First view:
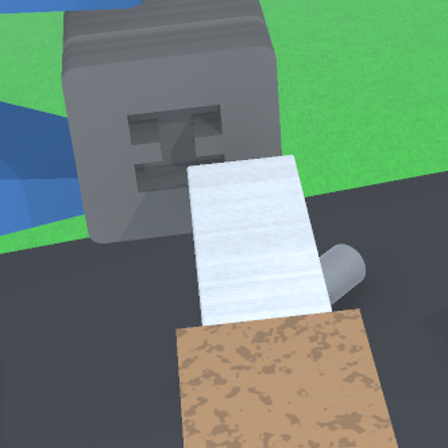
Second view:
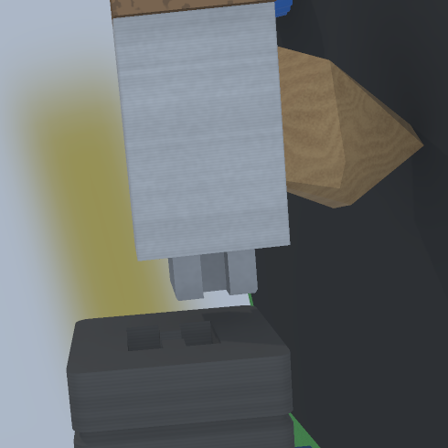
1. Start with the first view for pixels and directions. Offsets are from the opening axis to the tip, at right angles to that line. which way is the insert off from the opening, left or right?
right

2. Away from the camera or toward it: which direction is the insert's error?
Away from the camera.
